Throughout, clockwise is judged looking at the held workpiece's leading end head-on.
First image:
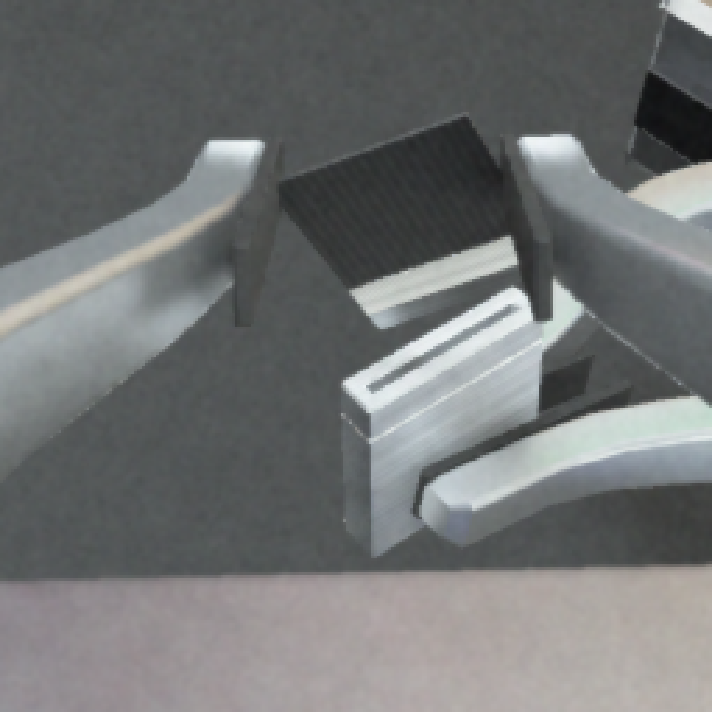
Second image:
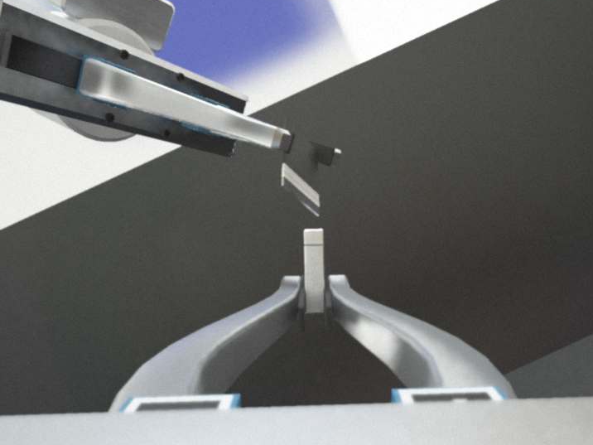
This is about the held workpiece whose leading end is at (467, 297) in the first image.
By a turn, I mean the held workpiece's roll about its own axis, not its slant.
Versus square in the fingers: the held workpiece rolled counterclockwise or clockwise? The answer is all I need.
Clockwise
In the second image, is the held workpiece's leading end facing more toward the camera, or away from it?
Toward
